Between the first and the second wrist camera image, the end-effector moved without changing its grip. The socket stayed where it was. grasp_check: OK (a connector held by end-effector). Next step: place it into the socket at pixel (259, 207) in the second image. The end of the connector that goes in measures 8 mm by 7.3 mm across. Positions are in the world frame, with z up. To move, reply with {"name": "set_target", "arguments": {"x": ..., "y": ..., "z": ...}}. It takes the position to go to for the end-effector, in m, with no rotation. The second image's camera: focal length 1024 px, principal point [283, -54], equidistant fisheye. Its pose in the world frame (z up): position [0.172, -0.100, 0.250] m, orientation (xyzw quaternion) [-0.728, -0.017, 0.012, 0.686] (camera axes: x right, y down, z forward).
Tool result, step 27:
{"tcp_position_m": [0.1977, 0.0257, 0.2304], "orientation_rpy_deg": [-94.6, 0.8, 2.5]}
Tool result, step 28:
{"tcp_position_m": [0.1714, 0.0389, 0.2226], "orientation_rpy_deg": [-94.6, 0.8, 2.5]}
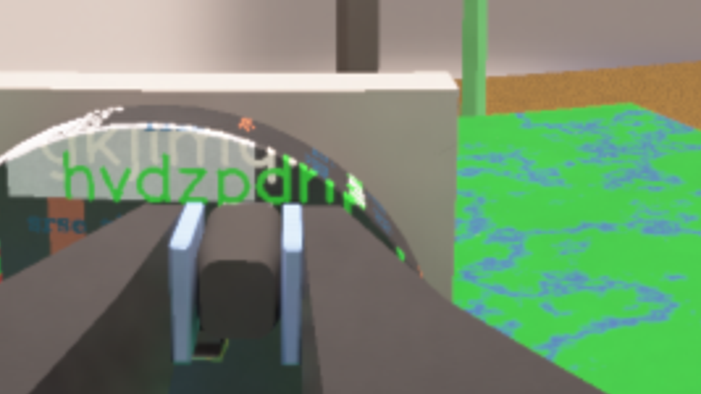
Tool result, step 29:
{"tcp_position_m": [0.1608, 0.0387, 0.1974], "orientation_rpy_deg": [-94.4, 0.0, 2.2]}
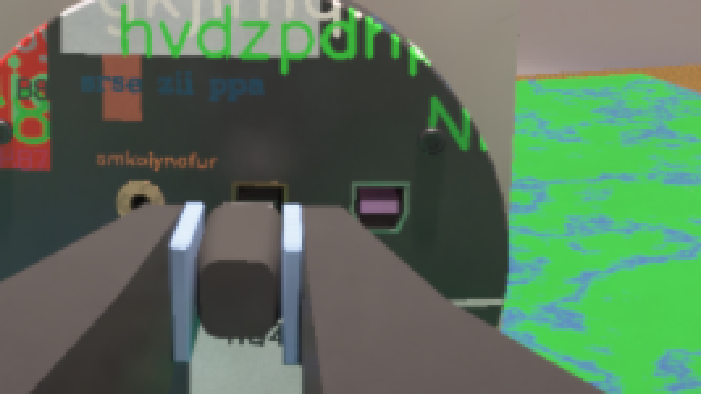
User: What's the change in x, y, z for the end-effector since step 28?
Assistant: [-0.0106, -0.0002, -0.0252]
